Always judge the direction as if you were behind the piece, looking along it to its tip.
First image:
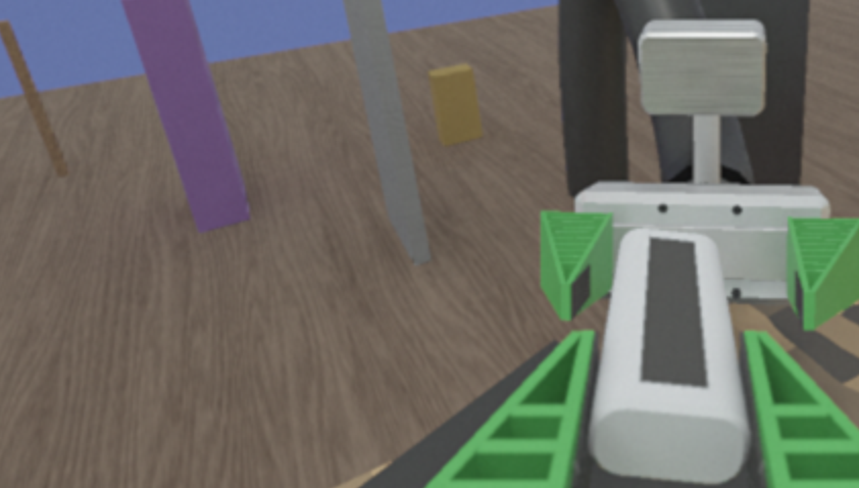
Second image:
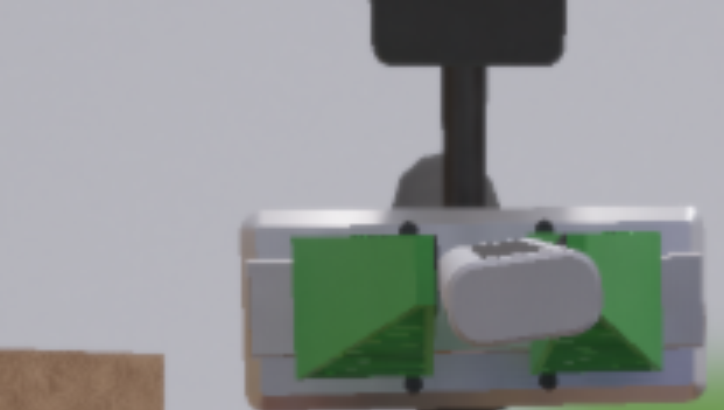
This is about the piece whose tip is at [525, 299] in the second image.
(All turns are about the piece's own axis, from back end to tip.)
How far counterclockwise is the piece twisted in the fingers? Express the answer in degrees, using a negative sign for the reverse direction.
-7
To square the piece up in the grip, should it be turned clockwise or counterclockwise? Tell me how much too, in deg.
counterclockwise, 7°
